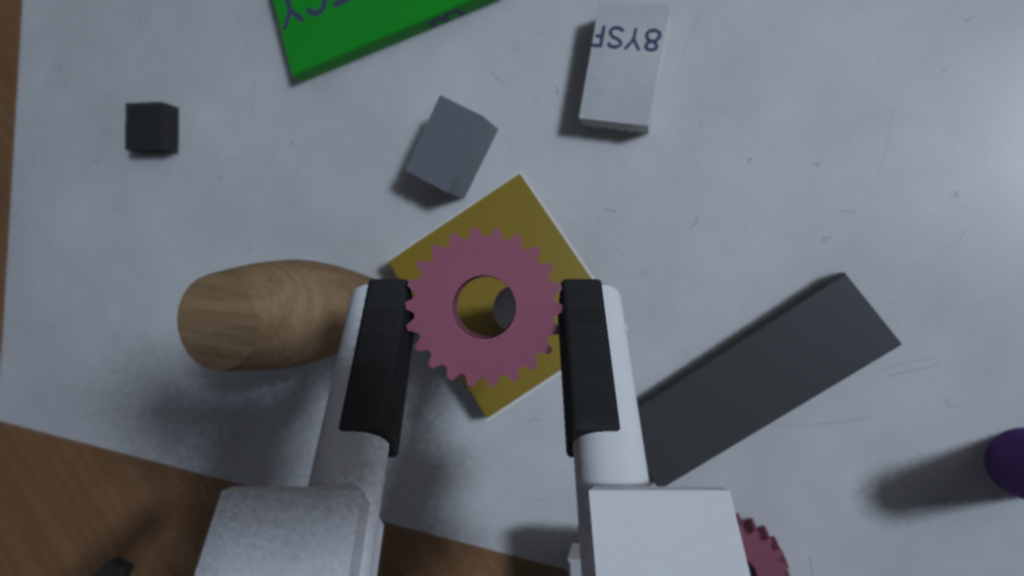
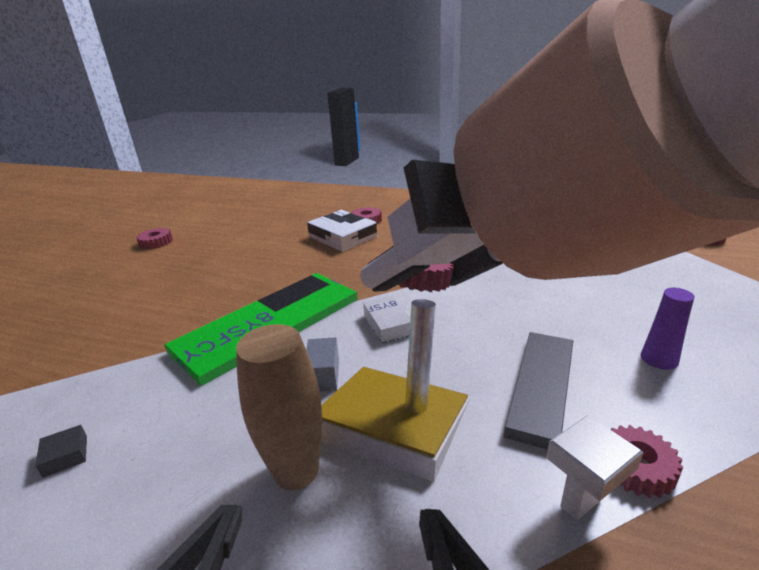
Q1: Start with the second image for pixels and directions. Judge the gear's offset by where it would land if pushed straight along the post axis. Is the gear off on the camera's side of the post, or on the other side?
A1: the camera's side
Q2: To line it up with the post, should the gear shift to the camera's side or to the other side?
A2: the other side
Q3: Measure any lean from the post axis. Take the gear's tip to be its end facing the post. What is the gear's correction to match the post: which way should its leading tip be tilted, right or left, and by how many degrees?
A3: Right, 6 degrees
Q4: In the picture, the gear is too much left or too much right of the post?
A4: Too much left
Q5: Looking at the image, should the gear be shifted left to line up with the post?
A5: No
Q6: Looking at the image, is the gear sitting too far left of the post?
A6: Yes
